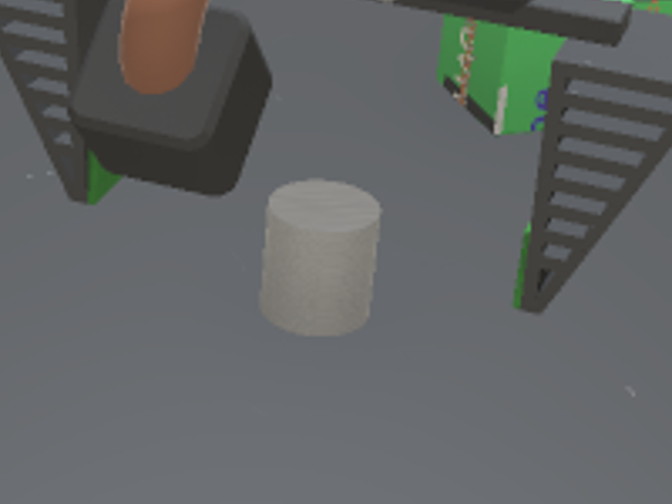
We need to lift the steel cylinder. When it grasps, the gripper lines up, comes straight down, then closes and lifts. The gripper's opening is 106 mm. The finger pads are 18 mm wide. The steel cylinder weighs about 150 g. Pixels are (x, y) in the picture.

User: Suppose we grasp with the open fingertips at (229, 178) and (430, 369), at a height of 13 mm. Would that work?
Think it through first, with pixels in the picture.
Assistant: Way in: clear.
The fingers overlap it by 17 mm from their tips.
Width at the pads: 28 mm
Once gripped, the pads press on it head-on.
Weight: about 150 g
Center of mass: (319, 257), 0 mm horizontally from the middle of where it's gripped
The pads can hold that.
Answer: Yes
